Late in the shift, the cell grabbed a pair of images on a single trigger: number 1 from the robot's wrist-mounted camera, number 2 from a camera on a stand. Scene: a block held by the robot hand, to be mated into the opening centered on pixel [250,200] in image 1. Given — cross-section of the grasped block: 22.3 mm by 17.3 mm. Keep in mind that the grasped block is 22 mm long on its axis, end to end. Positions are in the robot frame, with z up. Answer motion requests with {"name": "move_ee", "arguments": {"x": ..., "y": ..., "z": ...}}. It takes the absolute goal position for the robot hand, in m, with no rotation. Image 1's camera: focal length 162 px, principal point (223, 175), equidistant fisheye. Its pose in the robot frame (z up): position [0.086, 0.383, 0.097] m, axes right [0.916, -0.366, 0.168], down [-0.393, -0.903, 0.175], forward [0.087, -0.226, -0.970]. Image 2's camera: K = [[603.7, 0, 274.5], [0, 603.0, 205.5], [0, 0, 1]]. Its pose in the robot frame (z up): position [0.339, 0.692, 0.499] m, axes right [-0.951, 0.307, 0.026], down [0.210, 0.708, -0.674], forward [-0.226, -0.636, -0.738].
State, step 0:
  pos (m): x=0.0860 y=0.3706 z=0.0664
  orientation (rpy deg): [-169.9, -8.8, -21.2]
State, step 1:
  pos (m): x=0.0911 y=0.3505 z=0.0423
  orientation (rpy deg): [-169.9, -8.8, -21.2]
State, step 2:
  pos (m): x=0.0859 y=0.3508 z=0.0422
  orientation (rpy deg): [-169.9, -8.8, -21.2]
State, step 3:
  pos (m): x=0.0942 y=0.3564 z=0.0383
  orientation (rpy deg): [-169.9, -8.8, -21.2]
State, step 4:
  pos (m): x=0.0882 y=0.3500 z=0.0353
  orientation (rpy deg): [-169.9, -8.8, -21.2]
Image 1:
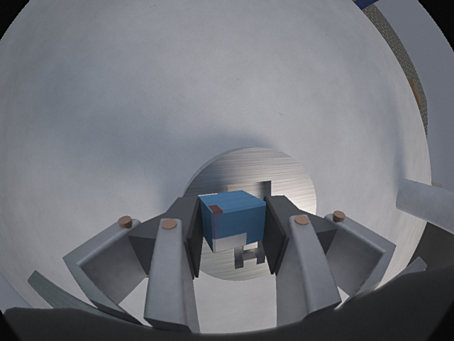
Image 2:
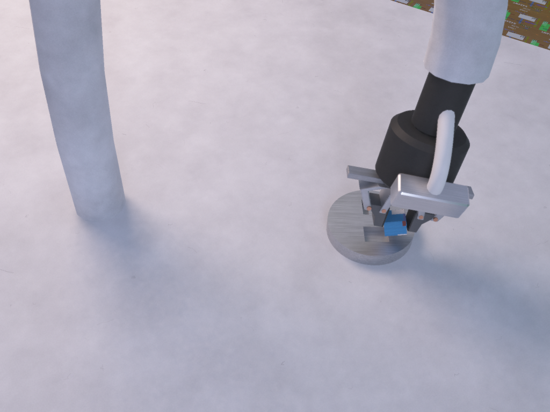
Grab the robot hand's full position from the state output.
x=0.0882 y=0.3500 z=0.0353

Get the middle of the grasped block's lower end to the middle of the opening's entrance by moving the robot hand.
{"name": "move_ee", "arguments": {"x": 0.1054, "y": 0.3434, "z": 0.0261}}
